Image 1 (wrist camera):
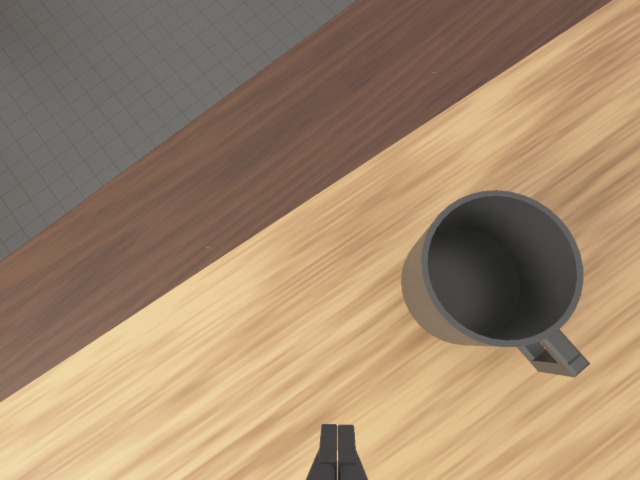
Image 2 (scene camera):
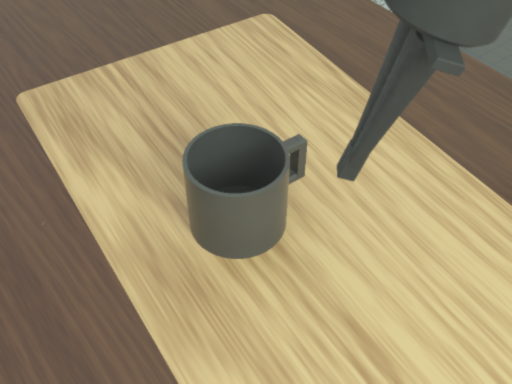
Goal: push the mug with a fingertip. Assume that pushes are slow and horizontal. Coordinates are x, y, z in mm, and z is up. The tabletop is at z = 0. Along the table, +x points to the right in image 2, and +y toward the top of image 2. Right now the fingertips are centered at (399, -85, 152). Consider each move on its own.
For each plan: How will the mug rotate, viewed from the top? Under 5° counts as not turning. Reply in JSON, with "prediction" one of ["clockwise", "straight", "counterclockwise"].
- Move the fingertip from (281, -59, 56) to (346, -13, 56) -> {"prediction": "counterclockwise"}
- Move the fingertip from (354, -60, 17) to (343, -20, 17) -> {"prediction": "straight"}
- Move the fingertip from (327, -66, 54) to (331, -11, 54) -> {"prediction": "straight"}
